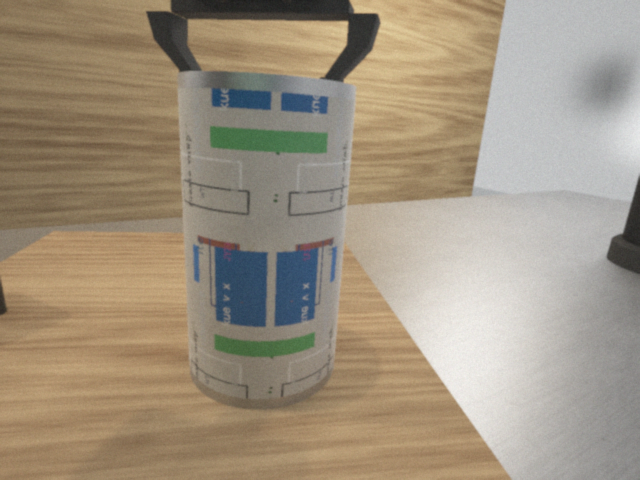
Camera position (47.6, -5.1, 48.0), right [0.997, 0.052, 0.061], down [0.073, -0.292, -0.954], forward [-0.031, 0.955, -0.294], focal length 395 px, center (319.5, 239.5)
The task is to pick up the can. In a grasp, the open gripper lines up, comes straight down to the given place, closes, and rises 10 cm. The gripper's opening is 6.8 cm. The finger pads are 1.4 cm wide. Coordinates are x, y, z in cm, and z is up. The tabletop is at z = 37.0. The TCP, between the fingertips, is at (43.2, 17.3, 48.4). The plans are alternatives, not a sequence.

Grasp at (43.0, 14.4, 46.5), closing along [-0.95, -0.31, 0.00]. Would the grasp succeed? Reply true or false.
false

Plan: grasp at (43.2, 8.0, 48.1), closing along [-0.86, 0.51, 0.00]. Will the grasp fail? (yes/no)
yes
